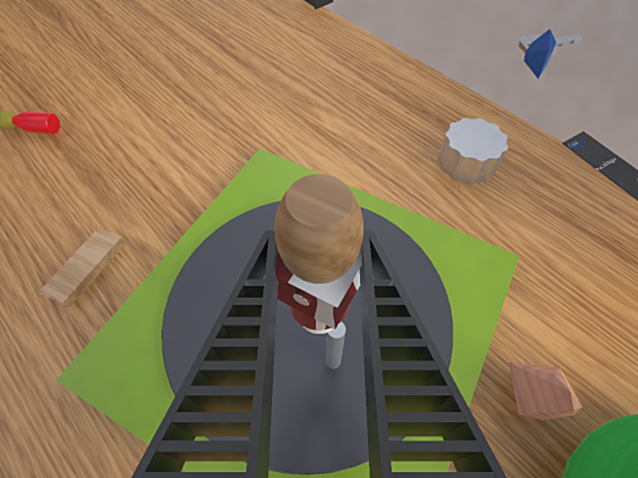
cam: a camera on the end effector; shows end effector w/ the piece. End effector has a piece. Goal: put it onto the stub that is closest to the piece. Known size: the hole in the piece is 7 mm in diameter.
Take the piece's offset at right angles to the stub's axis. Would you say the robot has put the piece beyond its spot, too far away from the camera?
No

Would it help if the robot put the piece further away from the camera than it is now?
Yes

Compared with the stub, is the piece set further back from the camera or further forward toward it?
Further forward

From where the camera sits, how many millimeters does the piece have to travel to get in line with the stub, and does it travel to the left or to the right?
5.8 mm, to the right

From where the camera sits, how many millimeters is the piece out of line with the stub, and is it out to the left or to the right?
5.8 mm, to the left

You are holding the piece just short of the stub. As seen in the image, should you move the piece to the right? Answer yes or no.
Yes
